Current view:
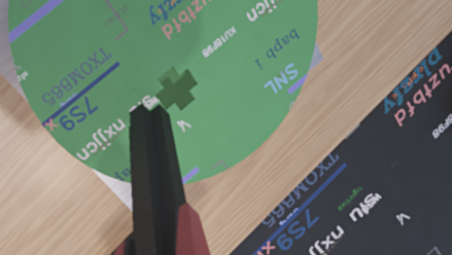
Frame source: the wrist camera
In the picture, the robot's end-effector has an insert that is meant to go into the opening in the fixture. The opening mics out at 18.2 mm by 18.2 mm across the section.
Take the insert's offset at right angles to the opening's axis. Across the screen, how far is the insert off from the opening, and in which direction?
16.8 mm to the left

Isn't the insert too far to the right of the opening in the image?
No

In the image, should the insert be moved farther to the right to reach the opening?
Yes

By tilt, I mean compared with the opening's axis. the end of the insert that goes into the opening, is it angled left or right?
right

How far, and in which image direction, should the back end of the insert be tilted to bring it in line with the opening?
12° to the right

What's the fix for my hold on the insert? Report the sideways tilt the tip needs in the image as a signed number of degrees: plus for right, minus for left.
-12°

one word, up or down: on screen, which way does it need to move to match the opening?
up

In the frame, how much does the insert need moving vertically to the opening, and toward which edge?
8.6 mm, toward the top edge

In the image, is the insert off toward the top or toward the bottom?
Bottom

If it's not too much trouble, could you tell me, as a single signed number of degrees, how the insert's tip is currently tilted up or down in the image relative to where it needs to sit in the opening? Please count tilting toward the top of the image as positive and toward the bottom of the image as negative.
+17°

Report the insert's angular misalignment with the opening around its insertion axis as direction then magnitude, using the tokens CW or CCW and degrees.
CCW 6

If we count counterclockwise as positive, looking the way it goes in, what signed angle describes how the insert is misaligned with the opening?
6°
